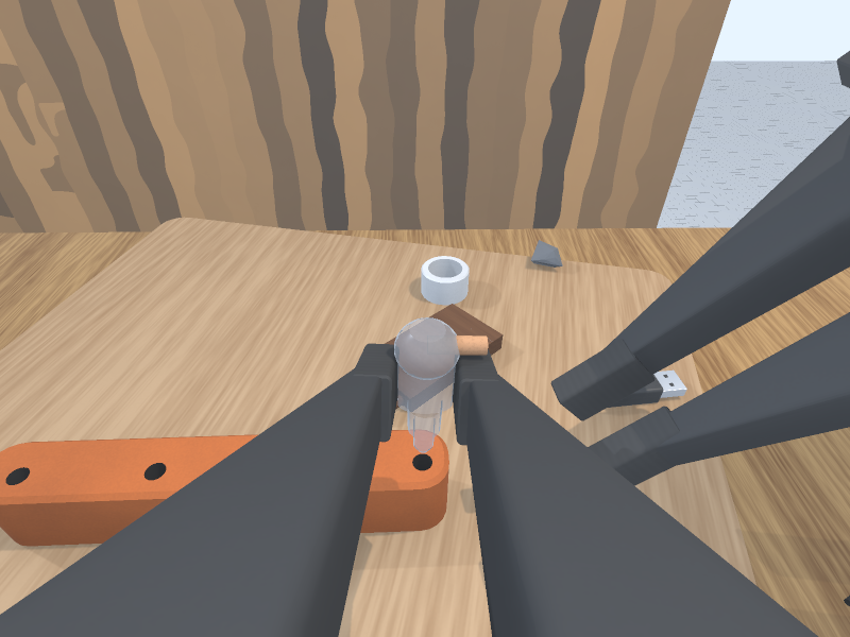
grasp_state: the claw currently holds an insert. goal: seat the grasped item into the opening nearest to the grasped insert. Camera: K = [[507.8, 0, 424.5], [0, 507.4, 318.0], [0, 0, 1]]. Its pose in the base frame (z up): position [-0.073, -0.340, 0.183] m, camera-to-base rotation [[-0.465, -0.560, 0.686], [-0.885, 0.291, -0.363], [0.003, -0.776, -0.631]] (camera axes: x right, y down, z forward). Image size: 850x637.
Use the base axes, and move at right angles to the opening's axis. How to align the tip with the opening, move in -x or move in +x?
+x

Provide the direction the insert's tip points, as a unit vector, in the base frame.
[0.05, 0.00, -1.00]

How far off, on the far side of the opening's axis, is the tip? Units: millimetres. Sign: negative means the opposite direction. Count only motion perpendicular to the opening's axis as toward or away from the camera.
-8.0

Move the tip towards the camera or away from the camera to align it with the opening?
Away

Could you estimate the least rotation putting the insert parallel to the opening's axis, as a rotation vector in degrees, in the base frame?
[0, 3, 0]

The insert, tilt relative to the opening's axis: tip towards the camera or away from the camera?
Away

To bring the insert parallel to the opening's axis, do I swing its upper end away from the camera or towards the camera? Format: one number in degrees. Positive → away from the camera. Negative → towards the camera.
3

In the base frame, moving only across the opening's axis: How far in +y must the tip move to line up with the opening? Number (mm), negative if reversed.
-3.5

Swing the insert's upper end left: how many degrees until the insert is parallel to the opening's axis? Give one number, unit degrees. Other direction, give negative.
1
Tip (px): (423, 448)
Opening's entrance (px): (422, 462)
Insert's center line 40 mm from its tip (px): (426, 354)
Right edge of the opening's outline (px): (432, 462)
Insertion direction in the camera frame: [0.00, 0.78, 0.63]
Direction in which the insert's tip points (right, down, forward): [-0.03, 0.74, 0.67]
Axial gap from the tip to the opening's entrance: 18.2 mm
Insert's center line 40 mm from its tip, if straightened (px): (423, 349)
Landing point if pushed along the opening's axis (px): (423, 483)
